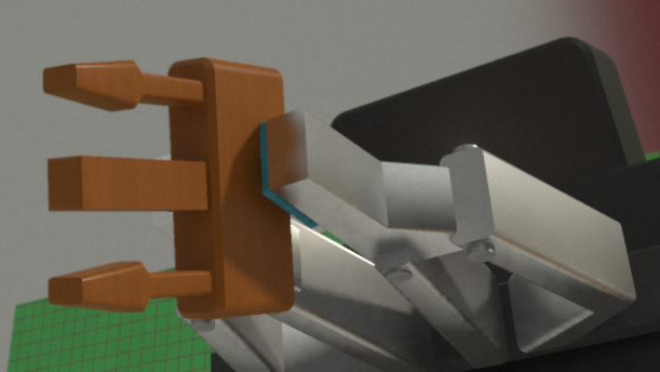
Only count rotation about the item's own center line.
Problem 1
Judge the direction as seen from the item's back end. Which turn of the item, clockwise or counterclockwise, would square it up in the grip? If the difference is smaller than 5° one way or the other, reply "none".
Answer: Clockwise
